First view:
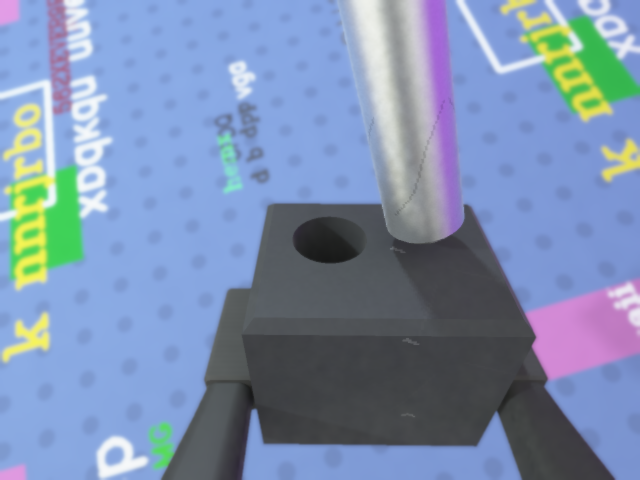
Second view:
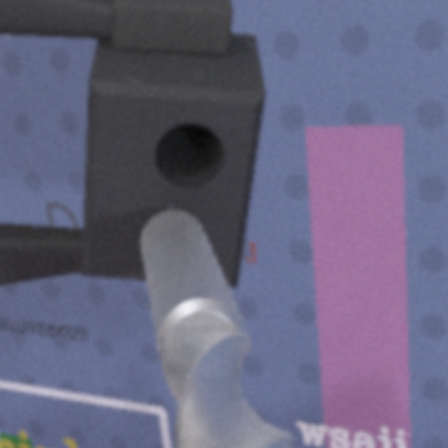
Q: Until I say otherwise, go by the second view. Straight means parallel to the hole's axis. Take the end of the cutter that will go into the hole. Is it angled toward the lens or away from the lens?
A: Away from the lens

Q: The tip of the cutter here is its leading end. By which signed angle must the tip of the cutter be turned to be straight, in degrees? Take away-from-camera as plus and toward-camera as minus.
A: -15.4°

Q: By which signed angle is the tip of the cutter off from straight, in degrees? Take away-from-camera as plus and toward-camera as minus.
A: +15.4°

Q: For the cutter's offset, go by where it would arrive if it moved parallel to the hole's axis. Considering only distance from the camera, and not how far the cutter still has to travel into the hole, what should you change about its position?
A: Move it closer to the camera

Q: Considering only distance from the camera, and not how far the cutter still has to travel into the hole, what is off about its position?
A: It is too far from the camera

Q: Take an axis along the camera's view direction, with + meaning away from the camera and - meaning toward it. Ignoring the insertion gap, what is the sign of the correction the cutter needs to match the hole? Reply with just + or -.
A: -

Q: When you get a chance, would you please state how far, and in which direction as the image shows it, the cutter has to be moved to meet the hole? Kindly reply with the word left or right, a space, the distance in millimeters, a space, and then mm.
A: right 2.7 mm

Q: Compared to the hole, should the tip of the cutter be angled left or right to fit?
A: Right.
